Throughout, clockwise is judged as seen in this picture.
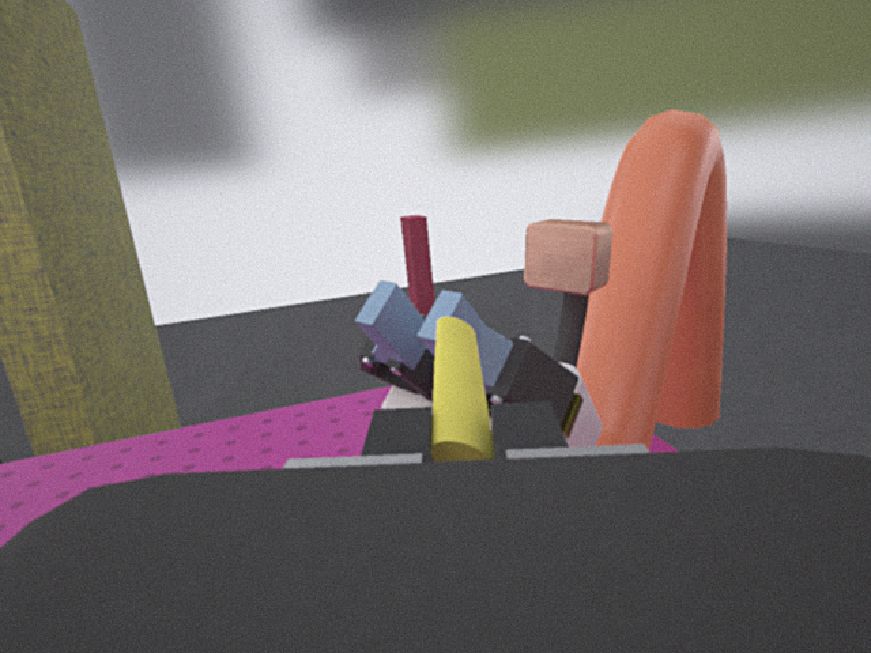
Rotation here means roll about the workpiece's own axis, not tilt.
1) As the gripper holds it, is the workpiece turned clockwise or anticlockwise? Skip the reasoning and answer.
Clockwise
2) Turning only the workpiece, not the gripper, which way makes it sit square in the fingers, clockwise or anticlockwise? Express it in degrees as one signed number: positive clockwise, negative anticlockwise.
-30
